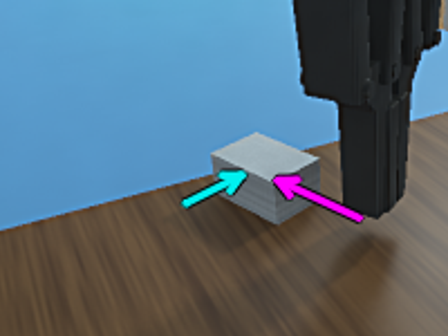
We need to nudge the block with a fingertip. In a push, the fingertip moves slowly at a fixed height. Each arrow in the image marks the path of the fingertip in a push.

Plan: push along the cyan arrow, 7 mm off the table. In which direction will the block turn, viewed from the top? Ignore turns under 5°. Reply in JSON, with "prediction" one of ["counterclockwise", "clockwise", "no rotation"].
{"prediction": "clockwise"}
